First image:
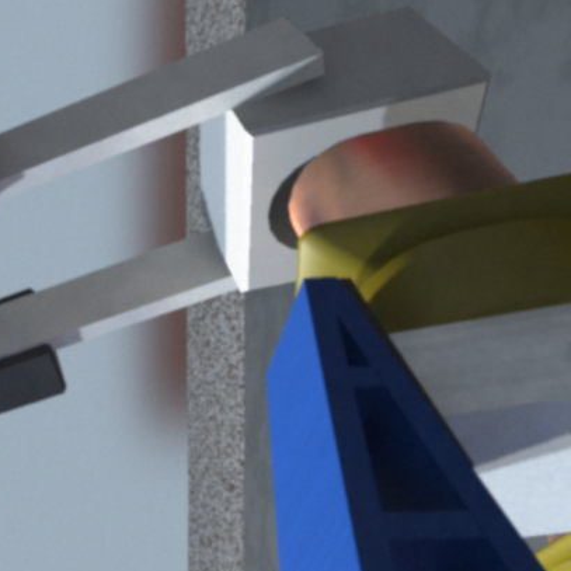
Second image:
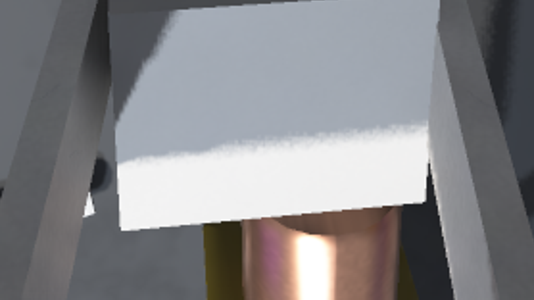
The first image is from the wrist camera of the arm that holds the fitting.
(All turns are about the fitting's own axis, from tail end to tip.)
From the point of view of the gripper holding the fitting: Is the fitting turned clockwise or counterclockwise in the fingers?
Counterclockwise
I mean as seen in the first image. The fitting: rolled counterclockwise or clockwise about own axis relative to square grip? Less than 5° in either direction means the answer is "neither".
Counterclockwise
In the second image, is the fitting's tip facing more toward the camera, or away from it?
Toward
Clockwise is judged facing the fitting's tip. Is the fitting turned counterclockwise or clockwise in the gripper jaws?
Clockwise
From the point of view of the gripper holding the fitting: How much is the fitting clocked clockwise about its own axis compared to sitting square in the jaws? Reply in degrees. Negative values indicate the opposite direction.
-15
